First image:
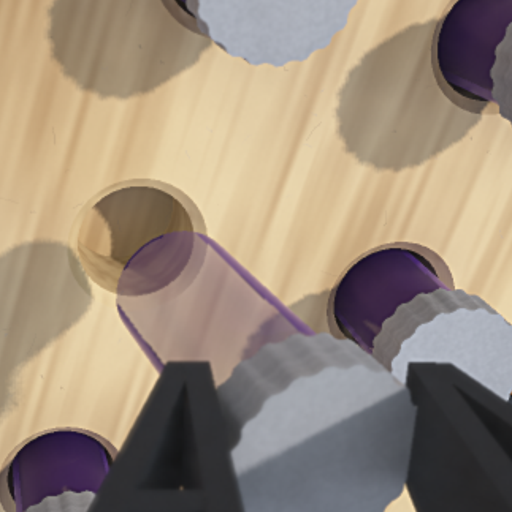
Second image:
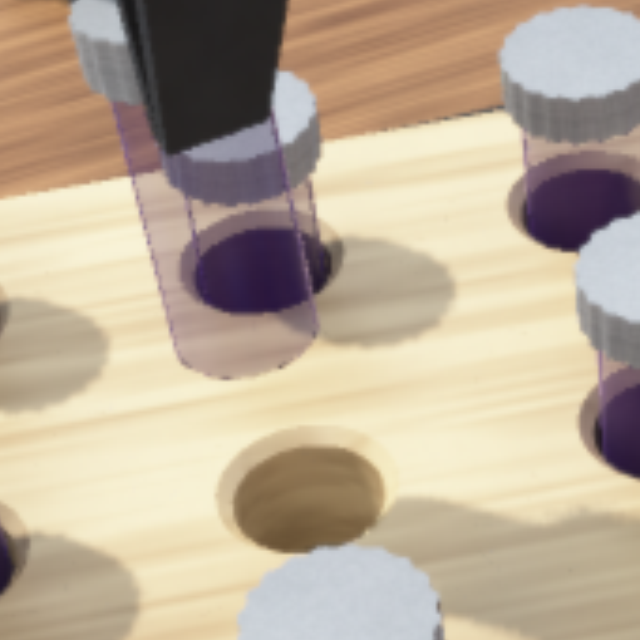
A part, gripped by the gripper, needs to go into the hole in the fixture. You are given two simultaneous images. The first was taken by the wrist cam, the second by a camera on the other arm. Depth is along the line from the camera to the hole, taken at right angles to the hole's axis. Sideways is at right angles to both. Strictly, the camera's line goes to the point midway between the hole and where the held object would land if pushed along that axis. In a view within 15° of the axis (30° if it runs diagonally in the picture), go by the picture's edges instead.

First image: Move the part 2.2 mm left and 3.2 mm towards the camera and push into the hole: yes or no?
No. That move goes the wrong way. Swing the part's rear end 8° left and 4° towards the camera, pivoting on its tip. Shift the part 2.2 mm left and 3.2 mm away from the camera. Then guide it straight in.
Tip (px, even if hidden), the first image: [173, 287]
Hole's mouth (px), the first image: [138, 246]
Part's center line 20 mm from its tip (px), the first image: [229, 350]
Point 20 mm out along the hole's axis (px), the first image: [160, 295]
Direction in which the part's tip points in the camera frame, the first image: [-0.29, -0.38, 0.88]
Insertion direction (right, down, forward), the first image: [-0.14, -0.39, 0.91]
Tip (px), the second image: [248, 341]
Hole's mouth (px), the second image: [307, 487]
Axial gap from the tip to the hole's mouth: 25.7 mm
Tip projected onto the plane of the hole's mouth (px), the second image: [277, 495]
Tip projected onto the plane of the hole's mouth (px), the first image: [142, 224]
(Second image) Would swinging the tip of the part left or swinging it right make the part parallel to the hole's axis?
Left
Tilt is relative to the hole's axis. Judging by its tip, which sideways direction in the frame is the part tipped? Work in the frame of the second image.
Right
